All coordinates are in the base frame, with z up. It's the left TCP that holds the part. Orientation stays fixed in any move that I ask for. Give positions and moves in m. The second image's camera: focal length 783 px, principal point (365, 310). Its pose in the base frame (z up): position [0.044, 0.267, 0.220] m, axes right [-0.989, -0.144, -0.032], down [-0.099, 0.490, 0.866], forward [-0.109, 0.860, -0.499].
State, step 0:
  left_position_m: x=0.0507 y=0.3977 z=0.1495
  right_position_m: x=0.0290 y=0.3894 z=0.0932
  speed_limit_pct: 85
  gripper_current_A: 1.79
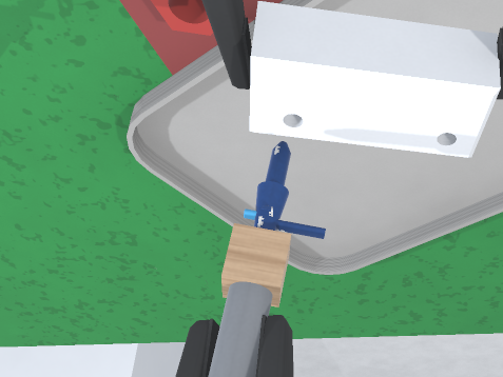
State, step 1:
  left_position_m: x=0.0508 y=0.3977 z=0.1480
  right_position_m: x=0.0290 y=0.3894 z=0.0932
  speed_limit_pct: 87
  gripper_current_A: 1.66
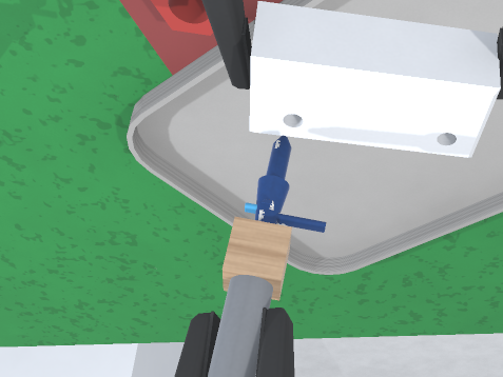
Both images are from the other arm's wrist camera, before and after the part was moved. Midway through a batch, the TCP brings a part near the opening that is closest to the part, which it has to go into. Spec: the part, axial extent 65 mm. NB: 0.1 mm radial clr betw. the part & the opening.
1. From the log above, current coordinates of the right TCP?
x=0.0290 y=0.3894 z=0.0932
